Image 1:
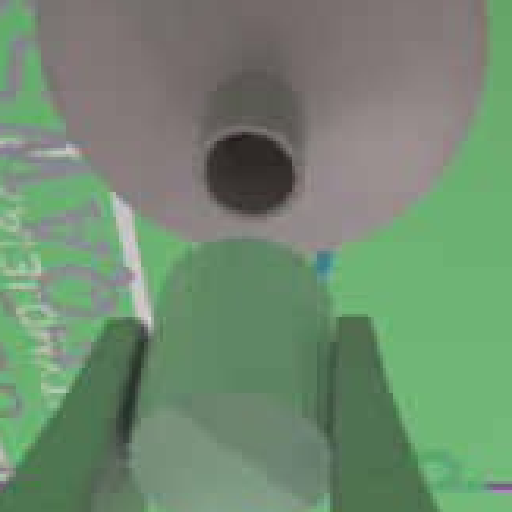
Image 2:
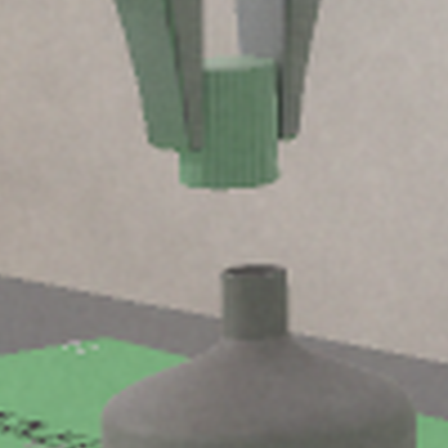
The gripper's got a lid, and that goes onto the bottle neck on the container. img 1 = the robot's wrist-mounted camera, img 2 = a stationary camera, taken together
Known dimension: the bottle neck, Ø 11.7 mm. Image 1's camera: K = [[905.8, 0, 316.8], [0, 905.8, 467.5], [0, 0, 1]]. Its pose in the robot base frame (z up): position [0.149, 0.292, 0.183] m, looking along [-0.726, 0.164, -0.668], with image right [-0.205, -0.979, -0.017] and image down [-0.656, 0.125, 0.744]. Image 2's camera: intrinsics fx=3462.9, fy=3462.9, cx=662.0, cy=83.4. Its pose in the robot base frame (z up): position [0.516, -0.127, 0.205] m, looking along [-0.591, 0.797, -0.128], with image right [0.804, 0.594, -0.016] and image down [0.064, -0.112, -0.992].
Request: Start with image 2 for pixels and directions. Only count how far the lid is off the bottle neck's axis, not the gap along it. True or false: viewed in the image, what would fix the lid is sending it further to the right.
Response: True
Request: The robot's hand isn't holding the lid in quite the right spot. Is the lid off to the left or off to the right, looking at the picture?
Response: It's off to the left.
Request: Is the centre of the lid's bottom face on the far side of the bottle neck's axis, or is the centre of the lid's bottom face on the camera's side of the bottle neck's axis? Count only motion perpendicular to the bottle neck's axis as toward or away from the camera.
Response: far side
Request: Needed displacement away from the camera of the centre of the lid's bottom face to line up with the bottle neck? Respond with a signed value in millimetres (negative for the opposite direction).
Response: -4.6
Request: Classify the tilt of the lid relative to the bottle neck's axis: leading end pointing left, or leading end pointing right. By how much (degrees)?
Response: right, 0.2 degrees
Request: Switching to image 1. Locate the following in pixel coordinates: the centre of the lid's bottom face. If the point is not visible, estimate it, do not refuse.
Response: [246, 311]
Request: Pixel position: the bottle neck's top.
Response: [249, 175]
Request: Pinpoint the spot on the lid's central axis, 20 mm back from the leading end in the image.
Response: [232, 459]
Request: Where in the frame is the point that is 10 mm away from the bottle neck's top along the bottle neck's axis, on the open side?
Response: [242, 229]
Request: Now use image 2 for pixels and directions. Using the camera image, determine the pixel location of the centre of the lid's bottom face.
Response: [229, 180]
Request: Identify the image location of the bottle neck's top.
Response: [253, 270]
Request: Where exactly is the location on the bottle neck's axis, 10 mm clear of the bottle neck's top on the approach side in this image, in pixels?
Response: [252, 214]
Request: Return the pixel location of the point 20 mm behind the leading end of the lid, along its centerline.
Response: [225, 68]
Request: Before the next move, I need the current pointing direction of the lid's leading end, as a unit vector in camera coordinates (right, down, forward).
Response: [0.02, 0.99, 0.15]
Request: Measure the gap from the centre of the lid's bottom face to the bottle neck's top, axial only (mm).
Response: 15.3 mm
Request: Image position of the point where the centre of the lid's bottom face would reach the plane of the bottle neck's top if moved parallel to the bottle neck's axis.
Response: [232, 266]
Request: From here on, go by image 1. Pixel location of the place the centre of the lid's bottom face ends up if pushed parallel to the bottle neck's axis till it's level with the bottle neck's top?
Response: [256, 223]
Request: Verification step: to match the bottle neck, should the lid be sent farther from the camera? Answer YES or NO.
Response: NO
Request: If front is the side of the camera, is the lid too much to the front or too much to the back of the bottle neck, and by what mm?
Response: Too much to the back, 5.8 mm.
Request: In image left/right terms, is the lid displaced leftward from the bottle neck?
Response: No
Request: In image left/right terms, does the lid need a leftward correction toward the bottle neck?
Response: Yes
